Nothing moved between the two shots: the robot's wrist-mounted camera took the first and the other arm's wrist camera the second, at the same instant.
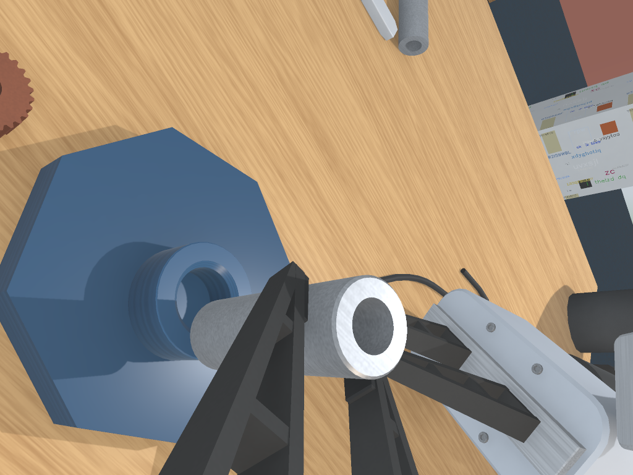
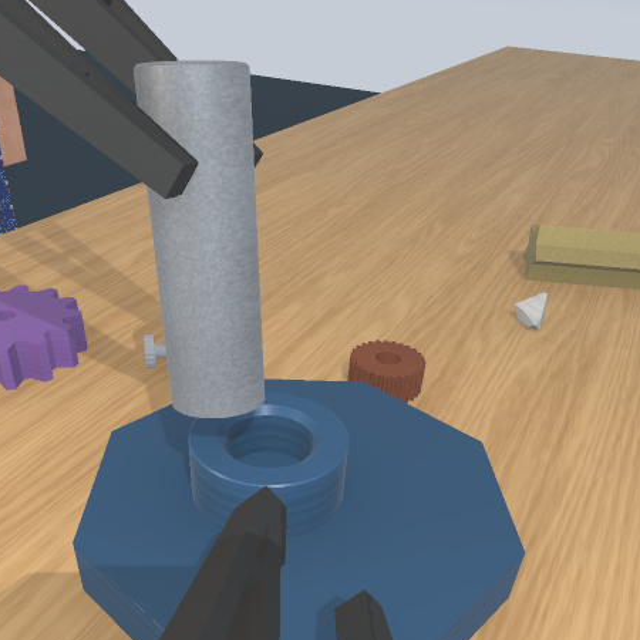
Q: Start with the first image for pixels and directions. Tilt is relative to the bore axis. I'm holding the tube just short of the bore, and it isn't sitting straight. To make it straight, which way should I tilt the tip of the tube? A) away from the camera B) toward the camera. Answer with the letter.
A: B

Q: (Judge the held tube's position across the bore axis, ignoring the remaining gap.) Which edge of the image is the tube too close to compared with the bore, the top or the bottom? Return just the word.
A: bottom

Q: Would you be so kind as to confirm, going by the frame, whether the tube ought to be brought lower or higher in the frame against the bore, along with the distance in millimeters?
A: Higher, 11 mm

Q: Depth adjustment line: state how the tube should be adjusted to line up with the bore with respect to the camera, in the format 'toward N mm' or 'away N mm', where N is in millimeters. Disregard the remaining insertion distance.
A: away 3 mm

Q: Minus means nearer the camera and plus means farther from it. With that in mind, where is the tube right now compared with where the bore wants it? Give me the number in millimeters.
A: -3 mm
